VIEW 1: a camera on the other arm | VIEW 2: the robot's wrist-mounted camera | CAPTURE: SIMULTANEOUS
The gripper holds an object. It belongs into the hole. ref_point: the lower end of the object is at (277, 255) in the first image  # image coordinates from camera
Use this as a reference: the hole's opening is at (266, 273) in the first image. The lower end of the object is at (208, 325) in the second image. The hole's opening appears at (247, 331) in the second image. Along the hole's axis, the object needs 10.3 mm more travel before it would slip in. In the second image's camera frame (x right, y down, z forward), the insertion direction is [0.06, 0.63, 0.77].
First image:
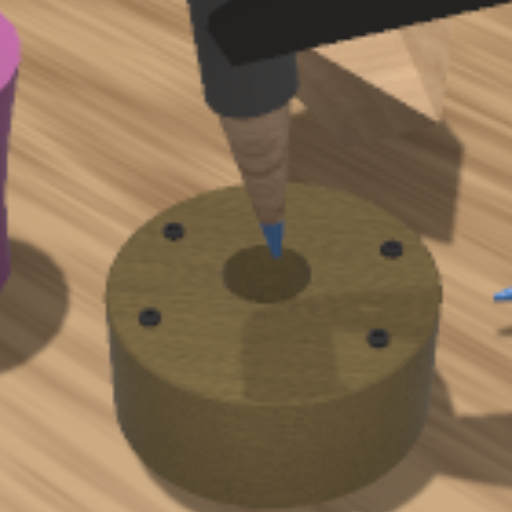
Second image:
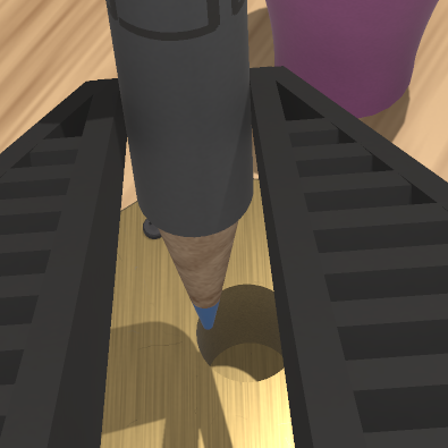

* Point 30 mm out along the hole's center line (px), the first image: (267, 149)
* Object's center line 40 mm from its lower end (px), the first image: (249, 76)
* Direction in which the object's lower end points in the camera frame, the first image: [0.18, 0.62, 0.76]
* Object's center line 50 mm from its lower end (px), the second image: (189, 130)
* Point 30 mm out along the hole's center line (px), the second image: (243, 254)
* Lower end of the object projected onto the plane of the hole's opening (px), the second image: (211, 348)
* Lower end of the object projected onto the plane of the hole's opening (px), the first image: (276, 295)

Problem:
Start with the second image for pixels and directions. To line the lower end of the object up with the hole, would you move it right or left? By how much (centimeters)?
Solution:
Right, 0.67 cm

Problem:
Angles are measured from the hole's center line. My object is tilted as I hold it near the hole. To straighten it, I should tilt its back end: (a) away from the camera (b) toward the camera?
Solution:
b

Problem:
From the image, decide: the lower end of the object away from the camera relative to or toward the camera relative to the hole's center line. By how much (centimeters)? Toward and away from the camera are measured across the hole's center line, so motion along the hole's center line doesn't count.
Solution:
Toward, 0.26 cm

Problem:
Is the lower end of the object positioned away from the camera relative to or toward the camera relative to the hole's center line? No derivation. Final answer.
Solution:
Toward

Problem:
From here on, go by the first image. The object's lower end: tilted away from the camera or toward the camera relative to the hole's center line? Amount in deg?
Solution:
Toward, 1°

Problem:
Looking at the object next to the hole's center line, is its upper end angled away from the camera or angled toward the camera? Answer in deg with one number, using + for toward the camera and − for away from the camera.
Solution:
-1

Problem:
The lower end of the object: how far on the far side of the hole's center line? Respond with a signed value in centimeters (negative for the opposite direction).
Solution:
-0.68

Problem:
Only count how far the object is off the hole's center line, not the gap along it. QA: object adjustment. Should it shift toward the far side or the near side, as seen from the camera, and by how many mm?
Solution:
Far side, 6.8 mm
